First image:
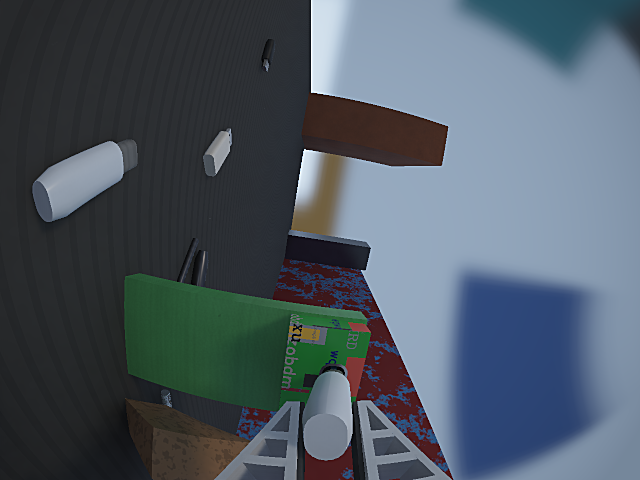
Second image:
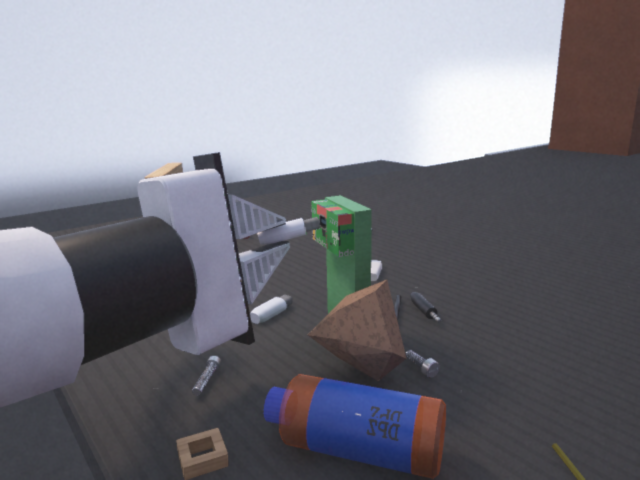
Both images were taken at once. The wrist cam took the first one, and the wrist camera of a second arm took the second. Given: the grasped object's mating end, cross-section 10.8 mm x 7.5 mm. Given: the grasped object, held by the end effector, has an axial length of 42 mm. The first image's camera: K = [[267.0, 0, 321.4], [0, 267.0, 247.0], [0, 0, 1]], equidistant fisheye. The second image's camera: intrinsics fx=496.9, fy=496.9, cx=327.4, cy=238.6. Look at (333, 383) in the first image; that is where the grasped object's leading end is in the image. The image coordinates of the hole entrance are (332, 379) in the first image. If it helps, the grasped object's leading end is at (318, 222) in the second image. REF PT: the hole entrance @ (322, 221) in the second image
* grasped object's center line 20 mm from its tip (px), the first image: (330, 402)
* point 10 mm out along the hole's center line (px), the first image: (335, 394)
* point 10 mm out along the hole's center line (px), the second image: (309, 223)
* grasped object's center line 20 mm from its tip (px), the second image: (290, 229)
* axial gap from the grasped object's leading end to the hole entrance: 3.0 mm
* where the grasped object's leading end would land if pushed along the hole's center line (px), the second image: (322, 222)
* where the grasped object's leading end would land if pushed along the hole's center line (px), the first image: (332, 379)
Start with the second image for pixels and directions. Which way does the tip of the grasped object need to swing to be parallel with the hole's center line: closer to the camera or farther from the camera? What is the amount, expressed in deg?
16° farther
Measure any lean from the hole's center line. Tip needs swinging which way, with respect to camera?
Away from the camera.
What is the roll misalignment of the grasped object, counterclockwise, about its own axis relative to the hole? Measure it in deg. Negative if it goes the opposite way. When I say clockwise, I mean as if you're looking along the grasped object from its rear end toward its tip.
9
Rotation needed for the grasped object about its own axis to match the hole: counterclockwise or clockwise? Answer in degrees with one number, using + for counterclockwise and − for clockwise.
-9
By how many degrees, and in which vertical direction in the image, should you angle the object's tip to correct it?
6° down
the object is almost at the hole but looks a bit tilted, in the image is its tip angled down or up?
its tip is angled up.
